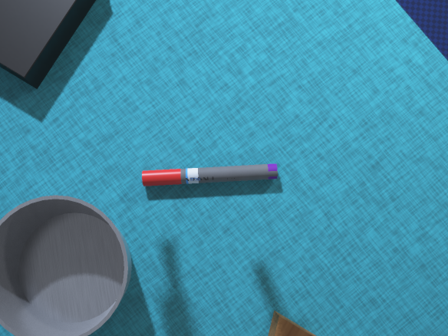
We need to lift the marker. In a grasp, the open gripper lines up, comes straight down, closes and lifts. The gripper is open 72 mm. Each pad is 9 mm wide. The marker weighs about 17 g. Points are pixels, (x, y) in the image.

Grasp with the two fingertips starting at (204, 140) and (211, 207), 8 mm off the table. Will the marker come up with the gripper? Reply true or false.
true
